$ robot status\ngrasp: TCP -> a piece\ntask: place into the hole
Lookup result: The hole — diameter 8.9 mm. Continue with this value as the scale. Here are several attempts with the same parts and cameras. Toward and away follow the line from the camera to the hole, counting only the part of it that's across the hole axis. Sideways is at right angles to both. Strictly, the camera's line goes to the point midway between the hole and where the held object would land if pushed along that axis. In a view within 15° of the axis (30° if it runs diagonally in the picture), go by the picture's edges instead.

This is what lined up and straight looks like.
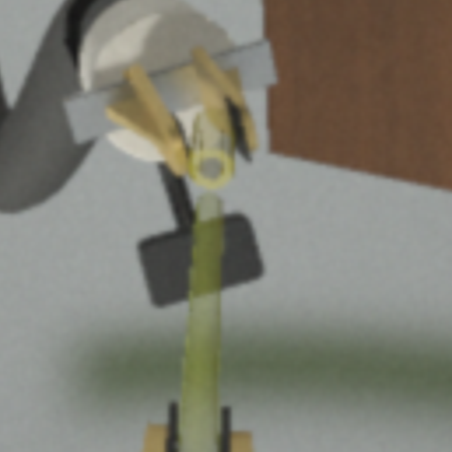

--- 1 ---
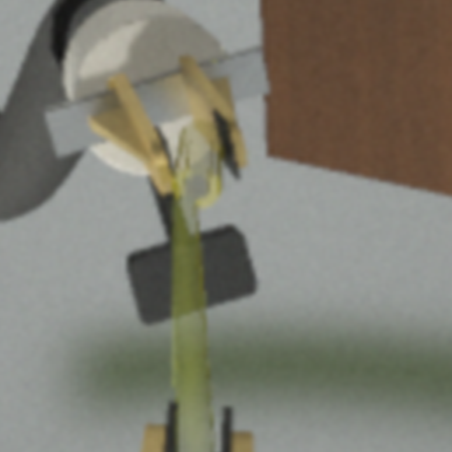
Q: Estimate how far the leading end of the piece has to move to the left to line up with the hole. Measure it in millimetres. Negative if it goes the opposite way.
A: -3.1
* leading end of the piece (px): (185, 205)

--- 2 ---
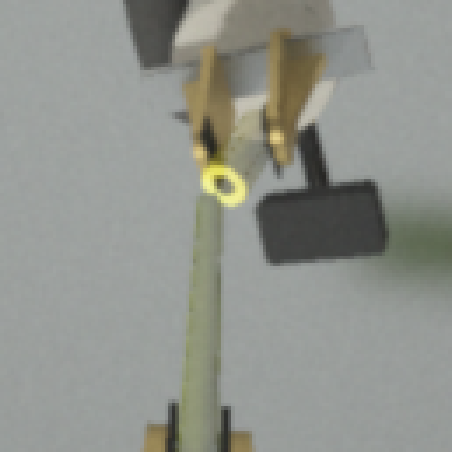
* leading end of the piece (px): (209, 202)

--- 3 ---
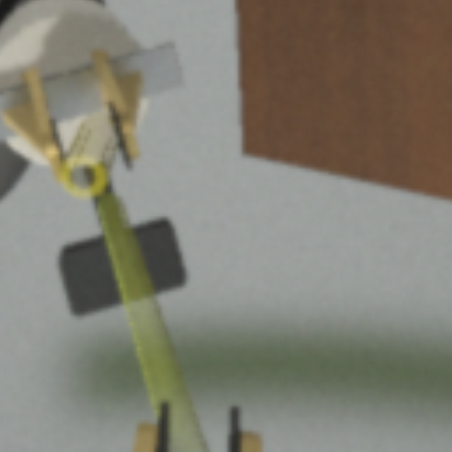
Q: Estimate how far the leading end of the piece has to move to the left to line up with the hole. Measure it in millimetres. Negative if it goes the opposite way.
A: +11.0
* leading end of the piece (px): (110, 203)

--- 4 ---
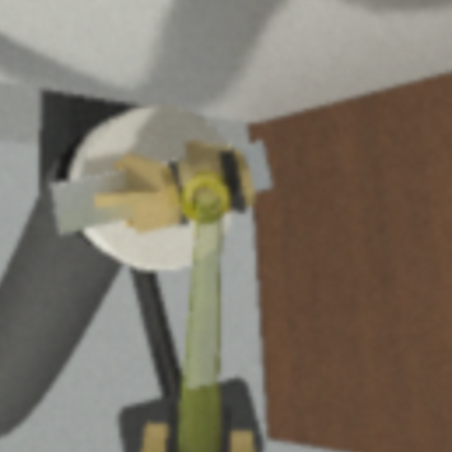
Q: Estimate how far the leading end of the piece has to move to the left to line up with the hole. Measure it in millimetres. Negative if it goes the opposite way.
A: +1.7
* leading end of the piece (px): (209, 202)
